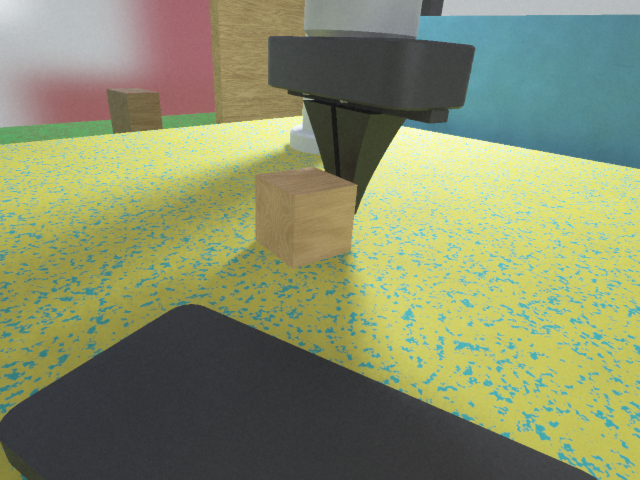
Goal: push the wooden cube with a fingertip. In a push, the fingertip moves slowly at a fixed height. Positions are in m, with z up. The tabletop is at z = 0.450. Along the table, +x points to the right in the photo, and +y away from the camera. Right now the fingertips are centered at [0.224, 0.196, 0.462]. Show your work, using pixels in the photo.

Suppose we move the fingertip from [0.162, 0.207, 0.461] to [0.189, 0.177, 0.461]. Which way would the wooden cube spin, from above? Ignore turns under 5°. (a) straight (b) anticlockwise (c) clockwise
Center of mass: [303, 213]
Path: [251, 201] to [286, 220]
Looking along the push, its line passes 0.001 m right of the center of mass.
That leaves almost no lever to turn it.
Answer: a
